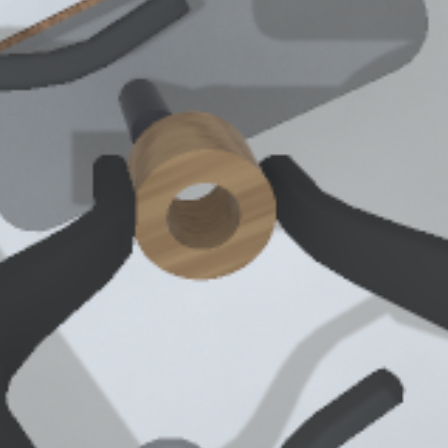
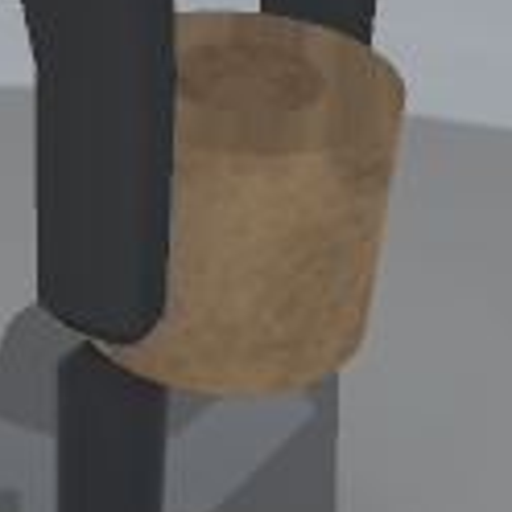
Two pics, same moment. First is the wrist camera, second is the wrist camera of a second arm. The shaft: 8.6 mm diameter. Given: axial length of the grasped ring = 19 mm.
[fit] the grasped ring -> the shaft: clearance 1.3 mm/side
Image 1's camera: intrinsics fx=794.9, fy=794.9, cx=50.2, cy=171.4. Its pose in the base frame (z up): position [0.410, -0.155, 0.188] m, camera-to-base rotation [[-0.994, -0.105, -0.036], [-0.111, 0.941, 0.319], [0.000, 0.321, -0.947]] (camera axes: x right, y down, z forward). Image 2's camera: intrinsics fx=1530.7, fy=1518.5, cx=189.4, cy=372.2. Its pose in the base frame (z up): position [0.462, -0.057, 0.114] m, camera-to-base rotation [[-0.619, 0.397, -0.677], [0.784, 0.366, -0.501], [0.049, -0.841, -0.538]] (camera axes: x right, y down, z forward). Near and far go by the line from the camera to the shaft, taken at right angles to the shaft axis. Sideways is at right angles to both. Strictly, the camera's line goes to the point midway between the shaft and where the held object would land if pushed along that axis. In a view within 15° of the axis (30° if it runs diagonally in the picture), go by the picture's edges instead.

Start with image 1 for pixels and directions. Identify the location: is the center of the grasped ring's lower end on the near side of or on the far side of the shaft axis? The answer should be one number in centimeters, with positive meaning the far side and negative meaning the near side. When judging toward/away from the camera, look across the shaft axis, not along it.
0.76

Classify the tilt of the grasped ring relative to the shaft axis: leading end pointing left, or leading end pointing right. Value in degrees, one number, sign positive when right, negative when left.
4

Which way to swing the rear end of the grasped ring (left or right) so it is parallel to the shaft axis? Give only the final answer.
right

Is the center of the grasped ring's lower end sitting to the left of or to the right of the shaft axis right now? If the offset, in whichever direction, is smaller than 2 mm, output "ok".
right
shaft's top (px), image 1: (156, 135)
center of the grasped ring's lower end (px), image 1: (189, 170)
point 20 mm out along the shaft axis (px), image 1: (172, 172)
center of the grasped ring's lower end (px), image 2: (220, 308)
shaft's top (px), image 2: (113, 346)
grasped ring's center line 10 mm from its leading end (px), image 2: (232, 192)
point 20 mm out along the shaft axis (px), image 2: (120, 93)
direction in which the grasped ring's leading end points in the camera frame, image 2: [-0.07, 0.80, 0.59]
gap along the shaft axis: 0.25 cm
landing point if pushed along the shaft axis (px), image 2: (218, 337)
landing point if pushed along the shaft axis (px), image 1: (187, 166)
